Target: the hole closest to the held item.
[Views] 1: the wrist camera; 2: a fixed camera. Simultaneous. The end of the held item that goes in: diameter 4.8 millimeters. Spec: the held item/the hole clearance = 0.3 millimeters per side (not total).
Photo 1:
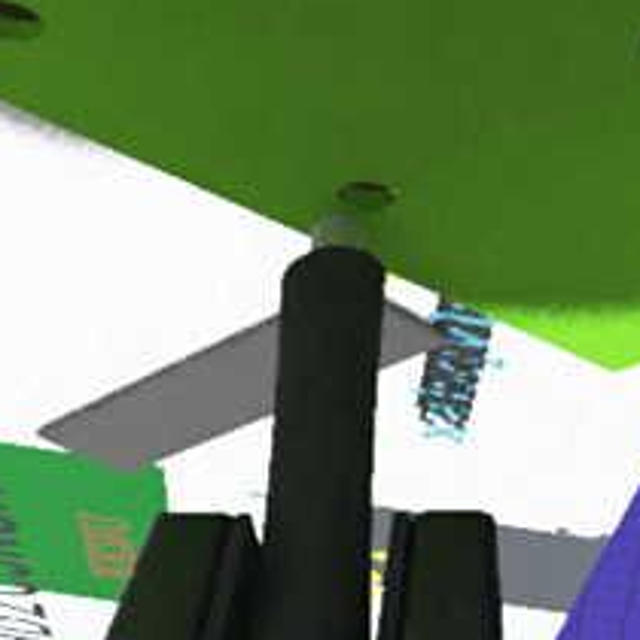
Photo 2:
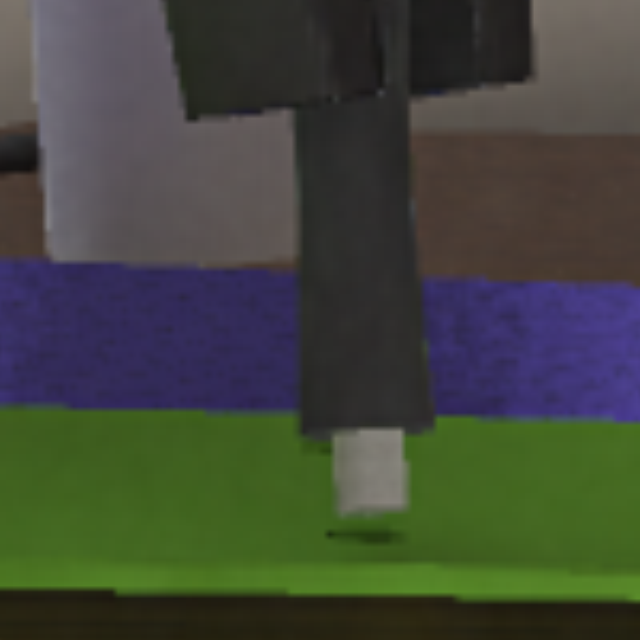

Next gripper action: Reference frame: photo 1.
Tilt the held item's back end 5.1° left and 14.3° to the far side, pivoting on its leading end. Move the held item 0.22 cm right and 0.28 cm to the near side. Then slide it straight in.
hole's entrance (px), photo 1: (366, 197)
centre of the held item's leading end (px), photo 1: (337, 231)
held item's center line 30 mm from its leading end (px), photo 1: (313, 589)
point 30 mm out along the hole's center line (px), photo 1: (307, 585)
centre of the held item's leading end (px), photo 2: (371, 511)
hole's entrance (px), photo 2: (368, 535)
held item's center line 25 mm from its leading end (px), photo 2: (352, 145)
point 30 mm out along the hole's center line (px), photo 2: (386, 97)
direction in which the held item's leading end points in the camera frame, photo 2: [0.07, 0.98, -0.17]
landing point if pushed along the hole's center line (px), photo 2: (370, 544)
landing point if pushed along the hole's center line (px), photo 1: (341, 208)
